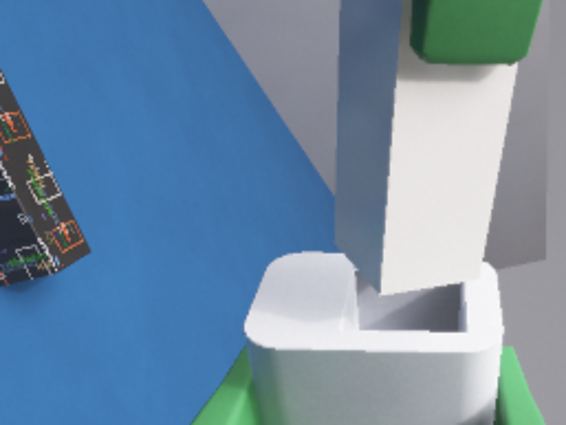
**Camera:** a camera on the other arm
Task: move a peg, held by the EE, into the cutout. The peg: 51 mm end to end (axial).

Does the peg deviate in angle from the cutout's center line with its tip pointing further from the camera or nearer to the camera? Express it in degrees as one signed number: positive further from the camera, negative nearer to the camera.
-1

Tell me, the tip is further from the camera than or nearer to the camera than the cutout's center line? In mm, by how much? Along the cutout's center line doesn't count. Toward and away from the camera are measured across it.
0.0 mm

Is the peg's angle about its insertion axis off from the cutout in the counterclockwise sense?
Yes.

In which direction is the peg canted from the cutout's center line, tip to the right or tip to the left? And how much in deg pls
6° left

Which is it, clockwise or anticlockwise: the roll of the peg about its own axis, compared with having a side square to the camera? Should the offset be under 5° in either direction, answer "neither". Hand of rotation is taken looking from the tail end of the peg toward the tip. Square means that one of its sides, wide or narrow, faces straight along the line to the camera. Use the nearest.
Anticlockwise
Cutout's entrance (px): (406, 297)
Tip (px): (405, 261)
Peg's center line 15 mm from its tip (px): (414, 169)
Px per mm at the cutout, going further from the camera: 3.1
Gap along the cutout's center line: 6.9 mm
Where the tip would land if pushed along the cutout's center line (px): (406, 297)
